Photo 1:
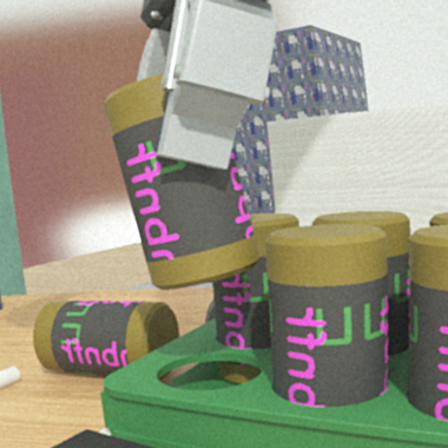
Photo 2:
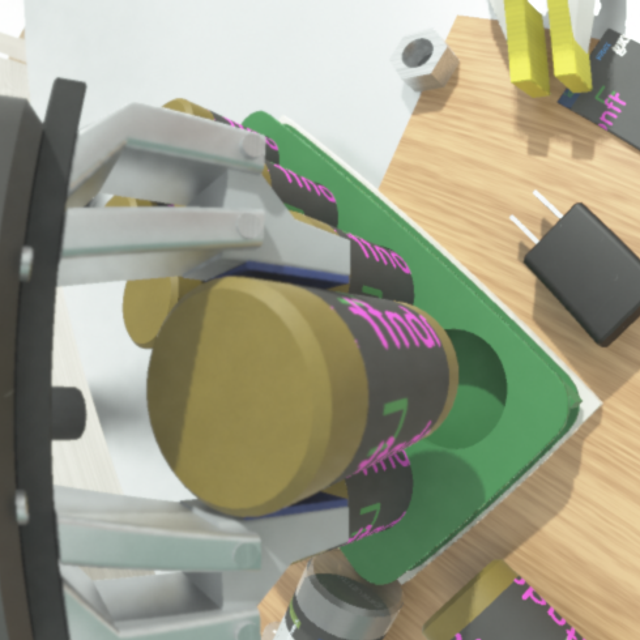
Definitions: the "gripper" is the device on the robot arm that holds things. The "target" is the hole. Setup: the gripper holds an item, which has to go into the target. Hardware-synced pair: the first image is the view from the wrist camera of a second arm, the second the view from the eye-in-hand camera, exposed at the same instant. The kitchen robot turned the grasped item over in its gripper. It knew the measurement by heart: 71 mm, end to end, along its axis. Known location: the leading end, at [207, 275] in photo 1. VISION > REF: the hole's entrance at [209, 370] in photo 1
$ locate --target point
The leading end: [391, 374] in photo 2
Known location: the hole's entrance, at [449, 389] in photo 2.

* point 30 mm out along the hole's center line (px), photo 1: [203, 294]
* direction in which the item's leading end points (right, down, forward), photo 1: [0.26, 0.95, 0.17]
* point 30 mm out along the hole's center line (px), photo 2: [406, 389]
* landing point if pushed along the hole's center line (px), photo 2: [447, 376]
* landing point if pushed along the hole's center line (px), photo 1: [215, 373]
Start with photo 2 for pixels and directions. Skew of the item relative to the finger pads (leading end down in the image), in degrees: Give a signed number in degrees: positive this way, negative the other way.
-5
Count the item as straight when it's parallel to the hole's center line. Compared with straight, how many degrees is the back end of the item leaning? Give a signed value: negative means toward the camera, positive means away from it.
-8°
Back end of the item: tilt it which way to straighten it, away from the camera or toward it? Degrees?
Away from the camera, 8°
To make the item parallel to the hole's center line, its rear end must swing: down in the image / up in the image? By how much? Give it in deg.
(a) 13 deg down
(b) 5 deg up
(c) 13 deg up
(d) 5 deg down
b
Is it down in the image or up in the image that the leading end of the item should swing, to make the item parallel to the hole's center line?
down
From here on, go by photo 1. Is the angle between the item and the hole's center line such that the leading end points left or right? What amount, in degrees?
right, 9 deg
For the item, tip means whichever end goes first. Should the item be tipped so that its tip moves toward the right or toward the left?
Its tip should move toward the left.
